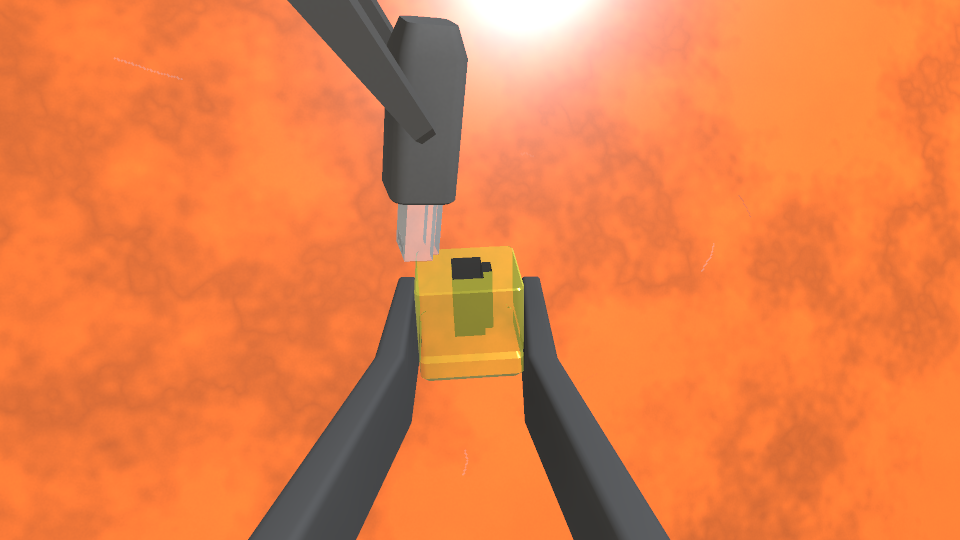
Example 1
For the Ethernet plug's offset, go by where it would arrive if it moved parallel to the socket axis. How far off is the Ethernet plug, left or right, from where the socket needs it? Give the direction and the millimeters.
12 mm left
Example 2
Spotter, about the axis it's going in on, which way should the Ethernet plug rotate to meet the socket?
Clockwise
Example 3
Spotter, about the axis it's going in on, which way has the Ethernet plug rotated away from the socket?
Counterclockwise
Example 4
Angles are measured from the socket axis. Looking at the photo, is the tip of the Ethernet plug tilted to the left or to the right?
To the left.
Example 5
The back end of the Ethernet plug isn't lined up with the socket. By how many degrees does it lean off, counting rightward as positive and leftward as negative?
+7°
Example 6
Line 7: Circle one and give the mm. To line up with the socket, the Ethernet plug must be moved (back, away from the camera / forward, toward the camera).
Forward, toward the camera, 3 mm
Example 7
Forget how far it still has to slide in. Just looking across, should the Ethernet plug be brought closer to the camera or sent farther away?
closer
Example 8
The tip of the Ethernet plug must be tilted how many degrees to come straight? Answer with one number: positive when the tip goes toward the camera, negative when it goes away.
+2°
